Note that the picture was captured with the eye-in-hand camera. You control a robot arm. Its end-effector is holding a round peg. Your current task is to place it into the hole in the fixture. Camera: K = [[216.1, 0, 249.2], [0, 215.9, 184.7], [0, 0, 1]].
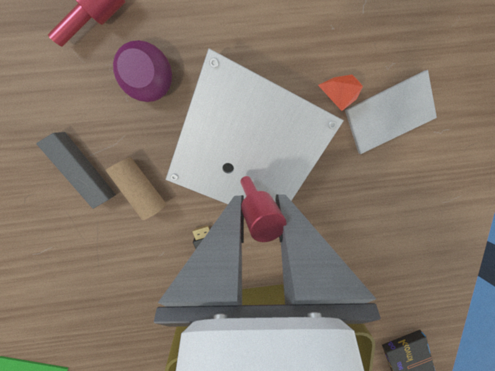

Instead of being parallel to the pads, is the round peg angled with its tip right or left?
Left
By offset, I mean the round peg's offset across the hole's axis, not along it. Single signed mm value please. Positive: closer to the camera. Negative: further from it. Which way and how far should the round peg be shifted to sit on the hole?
4.3
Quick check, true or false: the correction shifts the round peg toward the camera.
True
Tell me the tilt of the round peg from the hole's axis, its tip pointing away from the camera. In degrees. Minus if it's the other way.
-2.2
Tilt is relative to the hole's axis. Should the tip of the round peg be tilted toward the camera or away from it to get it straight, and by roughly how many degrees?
Away from the camera, 2.2°
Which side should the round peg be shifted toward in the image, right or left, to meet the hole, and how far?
Left, 13.6 mm
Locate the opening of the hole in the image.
[228, 168]
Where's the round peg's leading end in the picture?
[245, 181]
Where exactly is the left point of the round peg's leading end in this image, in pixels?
[240, 181]
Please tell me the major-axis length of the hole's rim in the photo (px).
12
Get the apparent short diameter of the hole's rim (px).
11
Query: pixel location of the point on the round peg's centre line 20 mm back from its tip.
[253, 196]
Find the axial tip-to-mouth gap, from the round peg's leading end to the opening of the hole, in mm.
8.1
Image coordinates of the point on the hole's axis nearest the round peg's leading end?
[227, 172]
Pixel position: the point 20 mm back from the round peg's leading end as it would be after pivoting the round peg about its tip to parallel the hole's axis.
[245, 195]
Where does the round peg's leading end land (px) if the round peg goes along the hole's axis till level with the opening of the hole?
[246, 176]
